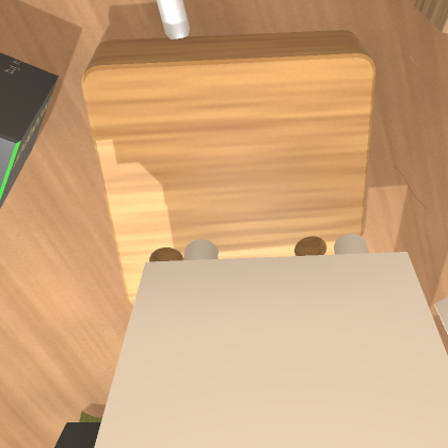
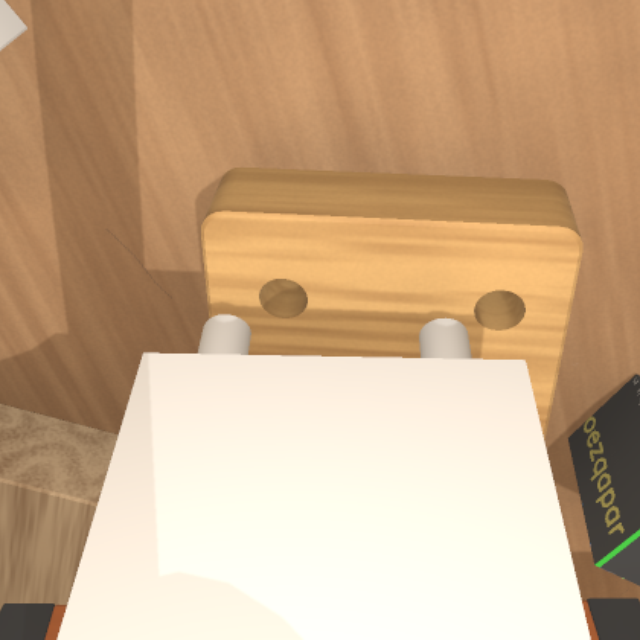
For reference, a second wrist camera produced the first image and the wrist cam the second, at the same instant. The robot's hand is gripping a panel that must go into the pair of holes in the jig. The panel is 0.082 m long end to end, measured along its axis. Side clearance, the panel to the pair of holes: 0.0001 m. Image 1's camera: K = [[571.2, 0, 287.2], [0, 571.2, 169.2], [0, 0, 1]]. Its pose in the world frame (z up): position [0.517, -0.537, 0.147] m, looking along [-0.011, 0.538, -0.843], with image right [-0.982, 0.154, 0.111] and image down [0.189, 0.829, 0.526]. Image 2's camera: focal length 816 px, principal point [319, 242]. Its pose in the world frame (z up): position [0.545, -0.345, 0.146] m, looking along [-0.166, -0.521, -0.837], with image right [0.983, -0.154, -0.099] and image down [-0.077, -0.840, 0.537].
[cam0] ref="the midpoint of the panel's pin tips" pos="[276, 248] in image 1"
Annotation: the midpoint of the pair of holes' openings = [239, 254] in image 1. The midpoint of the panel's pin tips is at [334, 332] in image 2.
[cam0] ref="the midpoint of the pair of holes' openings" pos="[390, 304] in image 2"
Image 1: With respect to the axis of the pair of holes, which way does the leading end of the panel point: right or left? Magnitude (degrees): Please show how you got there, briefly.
Leading end at [276, 248]
50 mm back along its center line: [284, 404]
If it were straight, that would be at [300, 413]
The difference has a component of 15.1 px left
At about 5.19 px/mm, that's 15.1 / 5.19 = 2.9 mm
Its tail end leans asin(2.9 / 50) = 3° that way, so its leading end points right
Answer: Right, 3°
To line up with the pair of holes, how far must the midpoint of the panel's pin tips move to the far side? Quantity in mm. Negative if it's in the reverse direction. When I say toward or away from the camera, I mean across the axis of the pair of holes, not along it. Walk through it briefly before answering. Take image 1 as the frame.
Image 1: leading end at [276, 248], pair of holes at [239, 254]
Image 2: leading end at [334, 332], pair of holes at [390, 304]
Let g be the gap along the axis, d the offset away from image 1's camera, and s the offset to the right in image 1
s ≈ 10.1 mm
In image 1 it looks -0.9 mm out along the axis: 0.65 g + 0.76 d - 0.04 s = -0.9
In image 2 it looks 5.6 mm out along the axis: 0.6 g - 0.8 d + 0.03 s = 5.6
Solving: g = 3.7 mm, d = -3.8 mm
Answer: 3.8
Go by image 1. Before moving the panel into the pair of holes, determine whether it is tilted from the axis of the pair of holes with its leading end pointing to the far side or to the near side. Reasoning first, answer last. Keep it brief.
Leading end at [276, 248]
50 mm back along its center line: [284, 404]
If it were straight, that would be at [300, 413]
The difference has a component of 10.8 px to the near side
At about 3.23 px/mm, that's 10.8 / 3.23 = 3.3 mm
Its tail end leans asin(3.3 / 50) = 4° that way, so its leading end points to the far side
Answer: Far side
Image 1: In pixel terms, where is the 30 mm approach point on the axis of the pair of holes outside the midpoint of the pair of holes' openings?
[244, 339]
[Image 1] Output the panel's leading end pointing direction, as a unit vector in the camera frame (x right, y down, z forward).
[-0.05, -0.47, 0.88]
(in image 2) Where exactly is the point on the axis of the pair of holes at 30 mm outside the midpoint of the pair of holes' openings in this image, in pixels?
[385, 422]
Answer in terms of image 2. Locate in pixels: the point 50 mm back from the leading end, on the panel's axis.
[326, 584]
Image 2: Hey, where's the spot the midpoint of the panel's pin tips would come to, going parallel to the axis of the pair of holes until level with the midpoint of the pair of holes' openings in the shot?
[336, 319]
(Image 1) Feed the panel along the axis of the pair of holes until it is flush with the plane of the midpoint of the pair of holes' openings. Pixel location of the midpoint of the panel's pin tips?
[274, 240]
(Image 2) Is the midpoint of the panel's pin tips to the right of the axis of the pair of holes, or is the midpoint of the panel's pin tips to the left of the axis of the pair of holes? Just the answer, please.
Left
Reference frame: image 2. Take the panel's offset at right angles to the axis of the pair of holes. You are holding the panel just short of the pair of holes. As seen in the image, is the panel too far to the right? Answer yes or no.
No
